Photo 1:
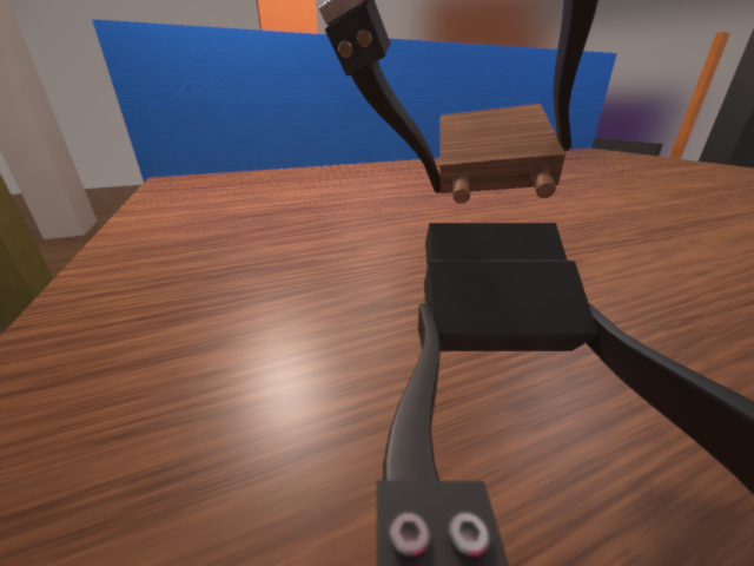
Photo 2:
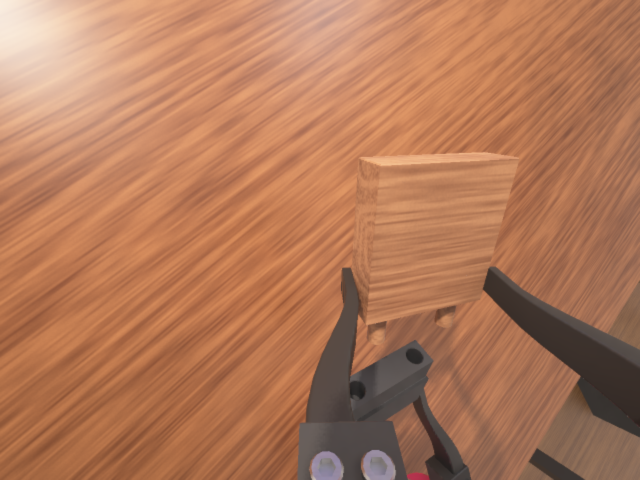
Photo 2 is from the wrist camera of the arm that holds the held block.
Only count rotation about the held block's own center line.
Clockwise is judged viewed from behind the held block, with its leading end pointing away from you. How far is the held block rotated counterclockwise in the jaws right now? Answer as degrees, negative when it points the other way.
+16
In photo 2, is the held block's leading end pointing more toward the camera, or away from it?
away
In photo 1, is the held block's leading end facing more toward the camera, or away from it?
toward
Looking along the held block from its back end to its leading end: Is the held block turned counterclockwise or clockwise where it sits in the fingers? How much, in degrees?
counterclockwise, 16°
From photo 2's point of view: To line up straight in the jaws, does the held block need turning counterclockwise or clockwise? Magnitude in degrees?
clockwise, 16°
